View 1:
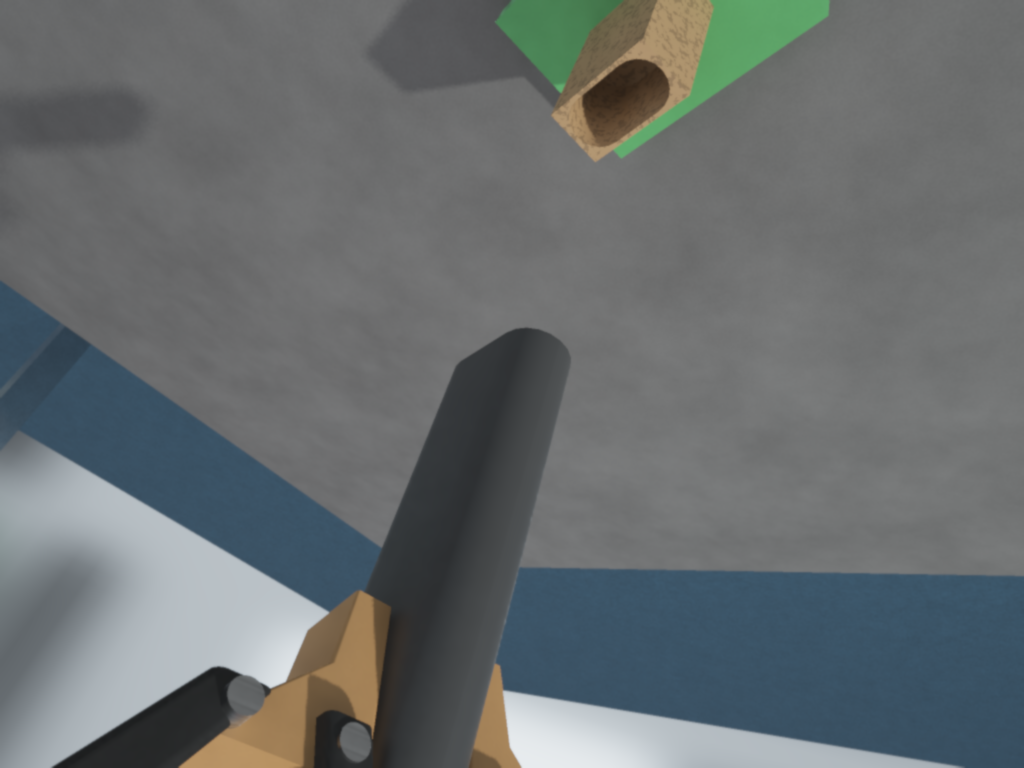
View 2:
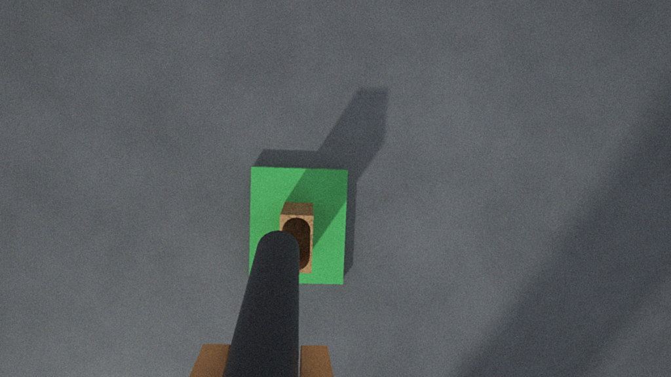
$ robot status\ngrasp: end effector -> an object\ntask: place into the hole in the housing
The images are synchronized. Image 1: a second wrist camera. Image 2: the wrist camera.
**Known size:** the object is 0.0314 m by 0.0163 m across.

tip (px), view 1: (509, 369)
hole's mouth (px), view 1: (617, 105)
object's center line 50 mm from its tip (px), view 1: (441, 575)
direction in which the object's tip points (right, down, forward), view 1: [0.24, -0.73, 0.64]
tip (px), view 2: (277, 268)
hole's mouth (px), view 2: (295, 244)
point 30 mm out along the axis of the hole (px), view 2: (294, 258)
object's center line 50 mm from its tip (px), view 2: (268, 341)
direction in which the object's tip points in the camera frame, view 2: [-0.08, -0.23, 0.97]
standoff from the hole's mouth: 86.8 mm
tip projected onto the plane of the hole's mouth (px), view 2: (288, 224)
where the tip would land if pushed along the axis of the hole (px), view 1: (597, 140)

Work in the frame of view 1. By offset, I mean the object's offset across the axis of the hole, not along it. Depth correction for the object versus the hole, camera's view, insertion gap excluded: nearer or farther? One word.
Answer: nearer

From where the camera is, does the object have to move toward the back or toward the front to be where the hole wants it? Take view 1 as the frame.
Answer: front

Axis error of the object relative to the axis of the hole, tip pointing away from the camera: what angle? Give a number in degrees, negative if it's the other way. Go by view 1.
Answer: 6

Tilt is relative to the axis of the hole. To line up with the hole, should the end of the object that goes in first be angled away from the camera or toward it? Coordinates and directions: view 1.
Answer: toward

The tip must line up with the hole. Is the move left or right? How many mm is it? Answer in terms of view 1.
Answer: right, 1.6 mm

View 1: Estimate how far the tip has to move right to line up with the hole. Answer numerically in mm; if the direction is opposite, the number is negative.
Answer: 1.6

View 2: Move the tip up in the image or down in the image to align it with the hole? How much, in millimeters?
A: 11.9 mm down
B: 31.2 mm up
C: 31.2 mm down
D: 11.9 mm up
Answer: A

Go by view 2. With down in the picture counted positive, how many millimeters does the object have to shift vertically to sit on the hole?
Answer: 11.9 mm
